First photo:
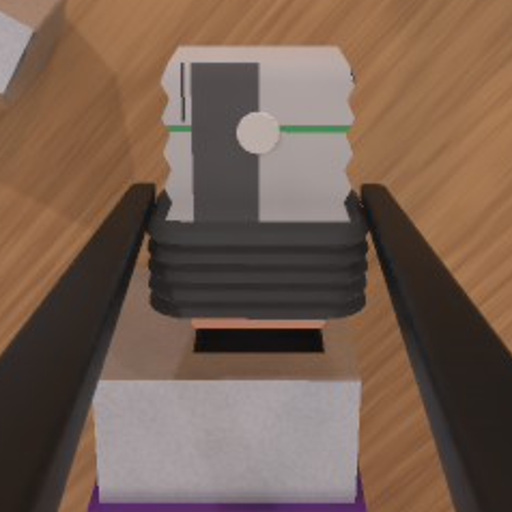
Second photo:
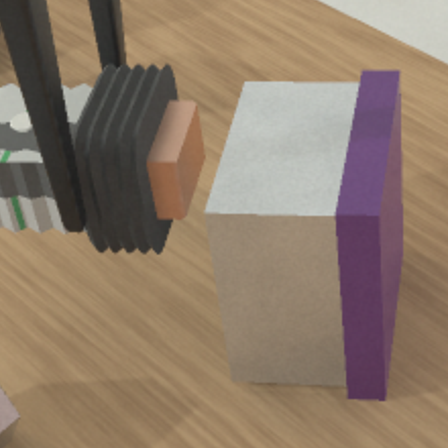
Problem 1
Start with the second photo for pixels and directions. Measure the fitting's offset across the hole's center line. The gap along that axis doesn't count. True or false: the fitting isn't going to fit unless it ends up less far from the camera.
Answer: False
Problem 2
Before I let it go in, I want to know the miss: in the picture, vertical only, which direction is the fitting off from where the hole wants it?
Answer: Up
